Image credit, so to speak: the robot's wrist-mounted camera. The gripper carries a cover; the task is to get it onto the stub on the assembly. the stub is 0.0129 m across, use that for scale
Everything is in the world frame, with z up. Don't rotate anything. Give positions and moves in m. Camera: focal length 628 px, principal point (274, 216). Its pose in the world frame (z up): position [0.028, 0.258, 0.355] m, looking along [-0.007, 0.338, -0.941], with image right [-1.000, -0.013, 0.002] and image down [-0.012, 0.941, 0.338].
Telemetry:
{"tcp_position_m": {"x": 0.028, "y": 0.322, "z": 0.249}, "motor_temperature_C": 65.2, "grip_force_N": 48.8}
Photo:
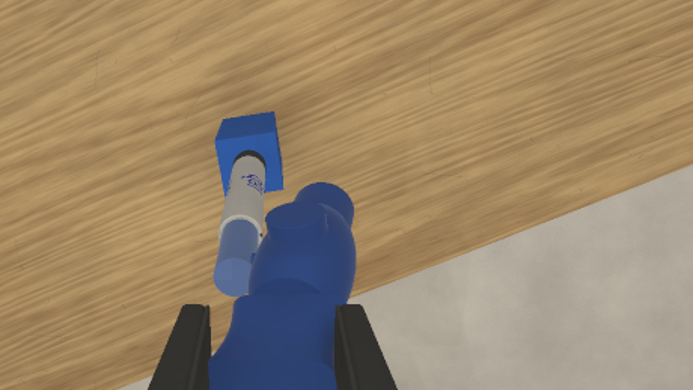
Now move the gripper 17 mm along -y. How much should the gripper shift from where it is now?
{"x": 0.000, "y": -0.017, "z": 0.000}

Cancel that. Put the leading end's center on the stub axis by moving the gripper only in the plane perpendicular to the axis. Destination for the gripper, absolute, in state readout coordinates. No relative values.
{"x": 0.053, "y": 0.346, "z": 0.249}

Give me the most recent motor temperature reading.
65.2 C
